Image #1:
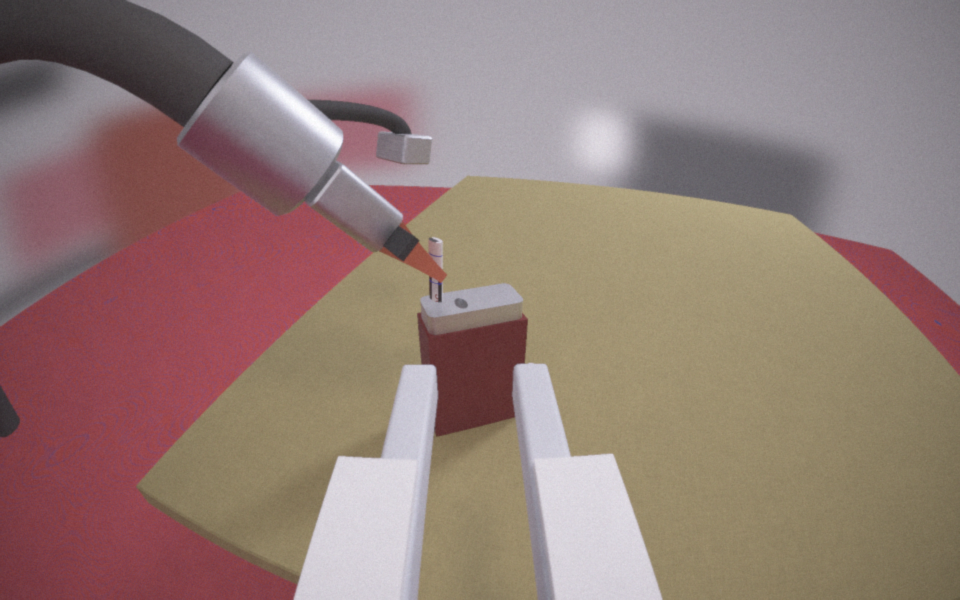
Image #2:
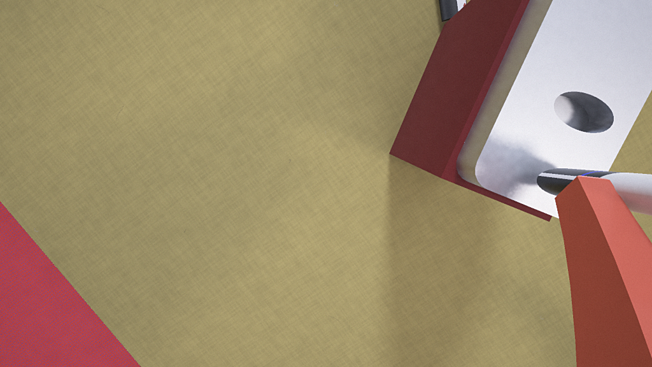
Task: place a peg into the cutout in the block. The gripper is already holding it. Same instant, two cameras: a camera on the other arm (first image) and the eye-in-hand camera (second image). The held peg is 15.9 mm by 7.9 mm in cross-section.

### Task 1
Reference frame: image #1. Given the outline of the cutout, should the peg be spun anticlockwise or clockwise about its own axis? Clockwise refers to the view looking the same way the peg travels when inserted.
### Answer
clockwise
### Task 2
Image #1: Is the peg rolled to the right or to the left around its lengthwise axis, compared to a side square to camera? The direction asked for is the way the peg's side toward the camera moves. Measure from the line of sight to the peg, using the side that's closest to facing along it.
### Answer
right
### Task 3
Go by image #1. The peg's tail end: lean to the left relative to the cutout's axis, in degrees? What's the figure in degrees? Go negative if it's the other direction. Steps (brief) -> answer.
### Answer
Tip at (435, 298)
30 mm back along its center line: (435, 262)
If it were straight, that would be at (434, 263)
The difference has a component of 1.3 px to the right
At about 1.32 px/mm, that's 1.3 / 1.32 = 1.0 mm
Its tail end leans asin(1.0 / 30) = 2° that way, so its tip points to the left
=> -2
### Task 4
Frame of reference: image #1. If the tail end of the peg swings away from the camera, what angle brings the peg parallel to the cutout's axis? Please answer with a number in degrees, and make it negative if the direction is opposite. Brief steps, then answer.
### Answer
If it were straight, the peg would be seen about 62° from end-on
It's seen about 66° from end-on
Its tail end leans 66 - 62 = 4° further from the camera, so its tip points nearer to the camera
=> -4
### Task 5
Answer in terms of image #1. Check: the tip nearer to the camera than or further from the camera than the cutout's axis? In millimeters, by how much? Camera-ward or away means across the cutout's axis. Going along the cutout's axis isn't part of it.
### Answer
5.1 mm nearer
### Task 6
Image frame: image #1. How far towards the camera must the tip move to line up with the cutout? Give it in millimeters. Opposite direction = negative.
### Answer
-5.1
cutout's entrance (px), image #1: (461, 303)
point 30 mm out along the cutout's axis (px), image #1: (460, 269)
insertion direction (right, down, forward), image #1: [0.00, 0.88, 0.48]
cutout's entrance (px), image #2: (583, 112)
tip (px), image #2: (566, 182)
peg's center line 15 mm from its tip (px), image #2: (607, 188)
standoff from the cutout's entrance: 7.8 mm
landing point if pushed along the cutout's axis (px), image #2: (549, 178)
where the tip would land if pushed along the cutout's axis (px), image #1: (436, 307)
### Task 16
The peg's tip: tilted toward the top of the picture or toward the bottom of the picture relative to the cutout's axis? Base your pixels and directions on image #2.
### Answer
down
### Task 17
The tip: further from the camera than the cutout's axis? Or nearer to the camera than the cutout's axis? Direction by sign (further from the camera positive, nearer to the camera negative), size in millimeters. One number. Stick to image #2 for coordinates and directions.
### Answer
-6.3
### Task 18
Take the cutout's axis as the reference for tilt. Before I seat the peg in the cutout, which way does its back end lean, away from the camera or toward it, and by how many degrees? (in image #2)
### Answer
Toward the camera, by 2 degrees.
